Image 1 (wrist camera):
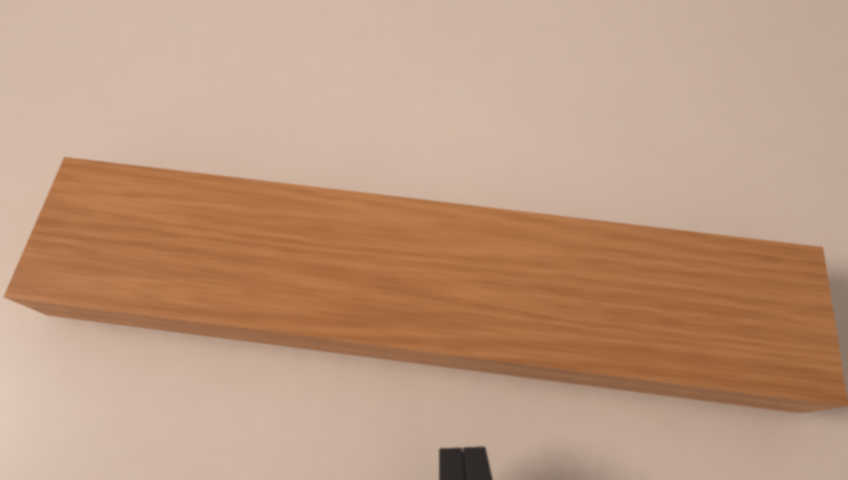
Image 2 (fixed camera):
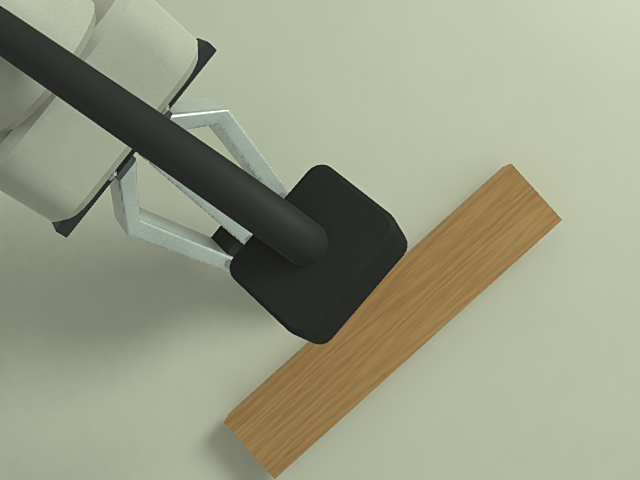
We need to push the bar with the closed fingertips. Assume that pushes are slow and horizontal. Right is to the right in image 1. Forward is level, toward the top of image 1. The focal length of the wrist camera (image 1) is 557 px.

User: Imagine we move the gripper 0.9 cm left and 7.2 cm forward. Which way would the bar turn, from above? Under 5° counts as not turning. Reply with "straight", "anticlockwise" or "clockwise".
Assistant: anticlockwise
